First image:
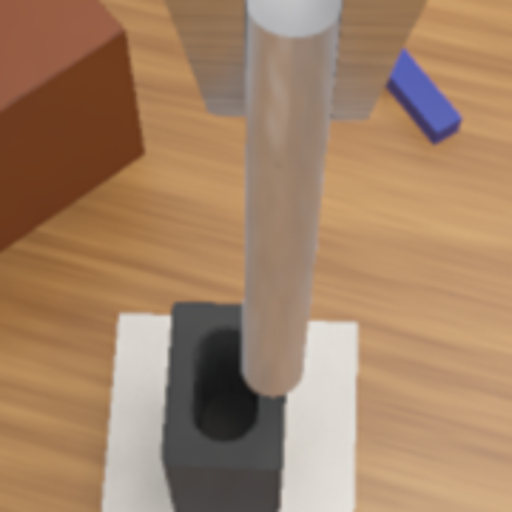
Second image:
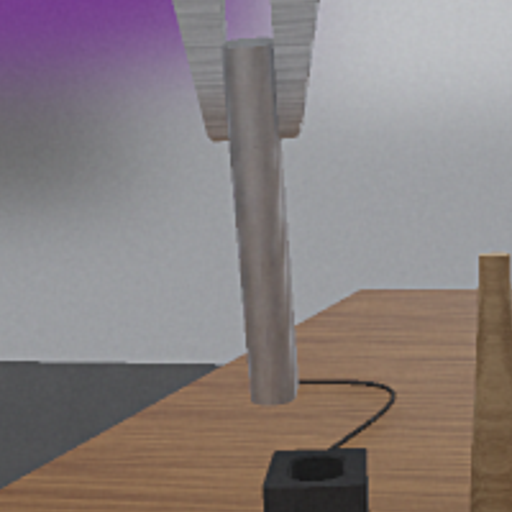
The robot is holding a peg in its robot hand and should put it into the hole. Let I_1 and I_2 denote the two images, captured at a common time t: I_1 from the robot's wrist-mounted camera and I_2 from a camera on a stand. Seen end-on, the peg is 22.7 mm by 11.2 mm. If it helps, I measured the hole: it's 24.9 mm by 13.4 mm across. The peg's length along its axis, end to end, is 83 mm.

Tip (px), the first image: (274, 343)
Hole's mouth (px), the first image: (226, 383)
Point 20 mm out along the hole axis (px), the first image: (223, 339)
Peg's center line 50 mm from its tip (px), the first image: (285, 159)
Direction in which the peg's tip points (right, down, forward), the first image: [-0.02, 0.40, 0.92]
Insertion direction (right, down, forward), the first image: [0.00, 0.29, 0.96]
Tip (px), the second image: (275, 390)
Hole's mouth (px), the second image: (316, 467)
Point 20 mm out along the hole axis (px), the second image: (312, 389)
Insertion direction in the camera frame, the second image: [0.04, 0.96, 0.27]
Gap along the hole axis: 20 mm
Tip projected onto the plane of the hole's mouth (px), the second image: (279, 468)
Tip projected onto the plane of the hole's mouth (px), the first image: (273, 386)

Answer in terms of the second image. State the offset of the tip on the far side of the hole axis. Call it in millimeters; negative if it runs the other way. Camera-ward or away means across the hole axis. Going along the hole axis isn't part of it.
1

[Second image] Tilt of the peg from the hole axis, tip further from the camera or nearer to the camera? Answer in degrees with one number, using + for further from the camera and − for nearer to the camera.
6.5

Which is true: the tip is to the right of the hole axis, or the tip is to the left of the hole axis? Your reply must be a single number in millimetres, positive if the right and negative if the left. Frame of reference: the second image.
-9

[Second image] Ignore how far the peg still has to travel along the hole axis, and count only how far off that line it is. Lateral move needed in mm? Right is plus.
9 mm

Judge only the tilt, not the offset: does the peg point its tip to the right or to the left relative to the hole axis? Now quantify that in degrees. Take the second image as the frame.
Right, 1.1 deg
